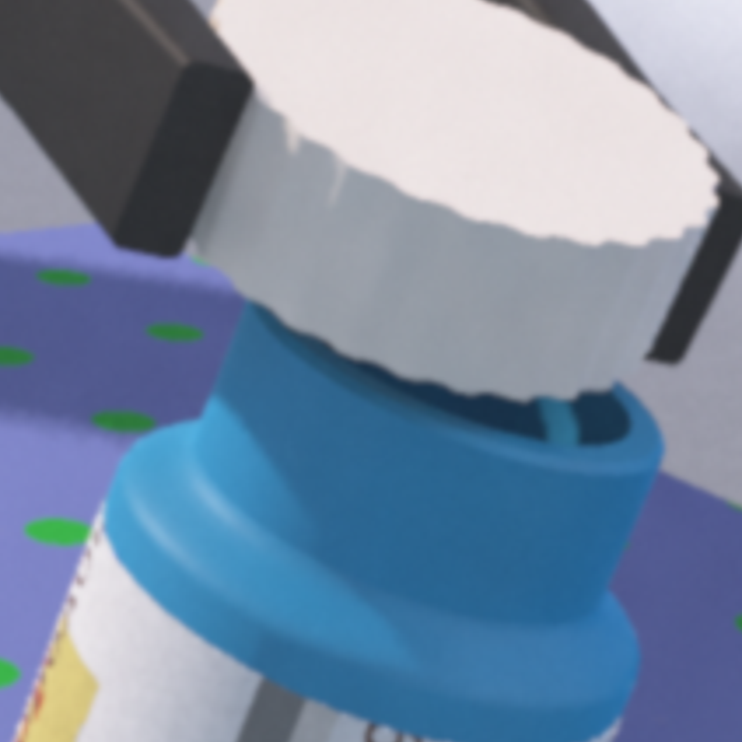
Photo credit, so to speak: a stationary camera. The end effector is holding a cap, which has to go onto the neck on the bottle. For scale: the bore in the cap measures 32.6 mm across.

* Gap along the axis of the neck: 6 mm
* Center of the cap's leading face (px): x=406, y=244
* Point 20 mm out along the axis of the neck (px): x=566, y=100
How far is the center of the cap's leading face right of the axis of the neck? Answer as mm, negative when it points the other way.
-7
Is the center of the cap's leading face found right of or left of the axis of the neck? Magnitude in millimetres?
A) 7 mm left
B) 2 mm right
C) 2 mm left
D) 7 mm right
A
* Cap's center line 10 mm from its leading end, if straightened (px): x=457, y=114
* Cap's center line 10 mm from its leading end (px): x=456, y=123
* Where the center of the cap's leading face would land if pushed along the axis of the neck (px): x=374, y=326
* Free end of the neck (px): x=461, y=358
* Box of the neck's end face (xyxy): [262, 264, 659, 461]
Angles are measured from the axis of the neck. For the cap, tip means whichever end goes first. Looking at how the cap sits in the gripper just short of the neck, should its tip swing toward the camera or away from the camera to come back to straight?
Its tip should swing 11° toward the camera.
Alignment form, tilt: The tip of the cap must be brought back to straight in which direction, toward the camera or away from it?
The tip must be brought back 11° toward the camera.
